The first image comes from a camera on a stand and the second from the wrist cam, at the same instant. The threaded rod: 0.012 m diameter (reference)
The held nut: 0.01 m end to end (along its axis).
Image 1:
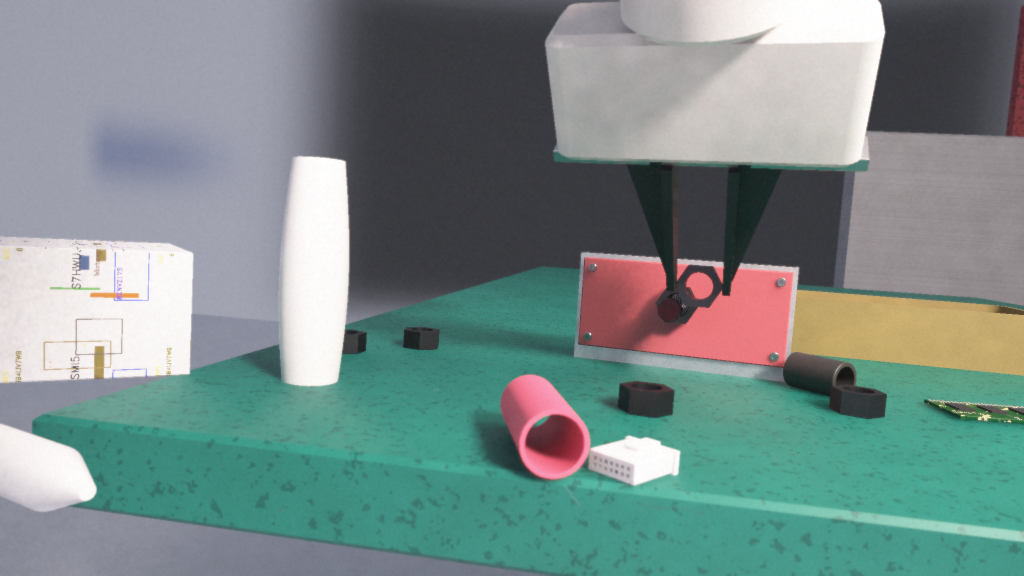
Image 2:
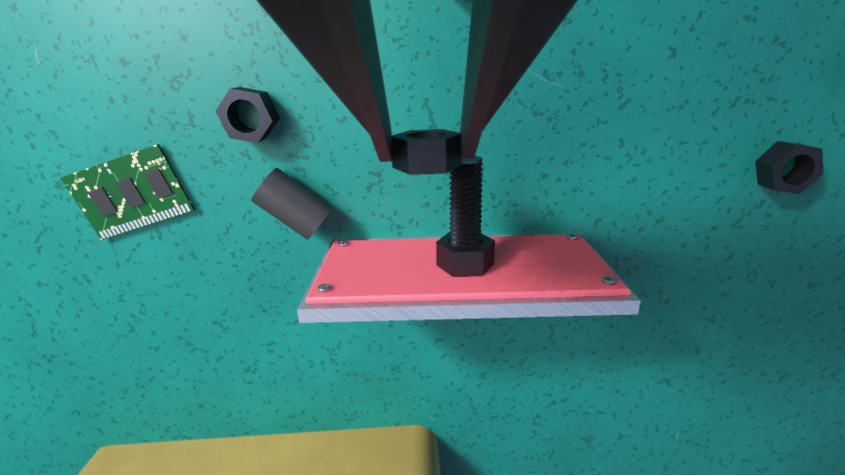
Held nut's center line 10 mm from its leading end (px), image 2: [426, 135]
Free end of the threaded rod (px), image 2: [466, 158]
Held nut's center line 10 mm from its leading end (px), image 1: [698, 286]
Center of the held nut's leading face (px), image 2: [427, 166]
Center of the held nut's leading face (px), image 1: [700, 285]
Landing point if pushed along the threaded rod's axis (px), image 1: [700, 285]
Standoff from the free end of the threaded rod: 0.6 mm
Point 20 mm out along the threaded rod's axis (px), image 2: [466, 98]
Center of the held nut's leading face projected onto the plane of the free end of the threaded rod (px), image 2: [427, 168]
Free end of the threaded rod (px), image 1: [669, 310]
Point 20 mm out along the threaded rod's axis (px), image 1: [664, 313]

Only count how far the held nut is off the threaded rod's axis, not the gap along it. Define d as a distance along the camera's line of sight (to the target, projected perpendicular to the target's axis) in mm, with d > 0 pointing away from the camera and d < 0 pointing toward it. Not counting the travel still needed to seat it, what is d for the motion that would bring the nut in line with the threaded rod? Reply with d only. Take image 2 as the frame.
14.0

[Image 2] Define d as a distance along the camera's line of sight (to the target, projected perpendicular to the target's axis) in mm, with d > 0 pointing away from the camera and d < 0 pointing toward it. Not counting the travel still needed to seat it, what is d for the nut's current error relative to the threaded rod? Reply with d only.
-14.0
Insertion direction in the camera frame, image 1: [0.33, -0.06, 0.94]
